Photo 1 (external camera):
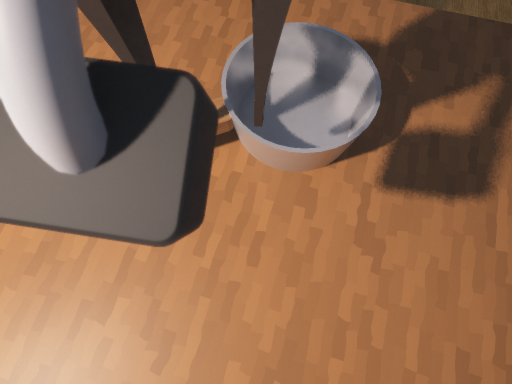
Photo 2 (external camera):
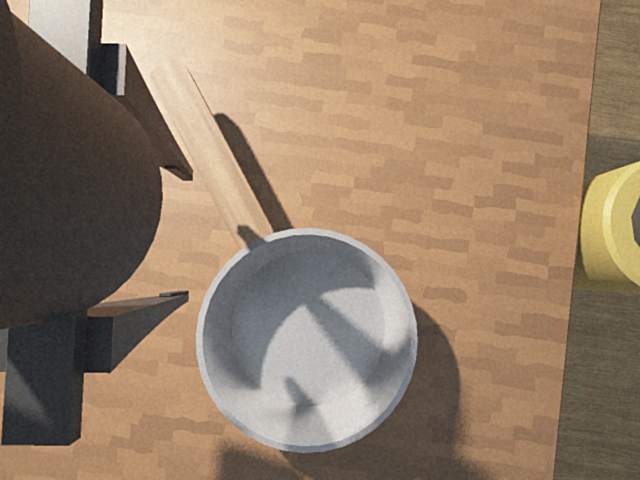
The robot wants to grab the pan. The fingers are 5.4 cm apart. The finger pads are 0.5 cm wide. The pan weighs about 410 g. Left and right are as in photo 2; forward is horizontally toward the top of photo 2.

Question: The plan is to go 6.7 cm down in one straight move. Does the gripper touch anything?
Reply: Yes
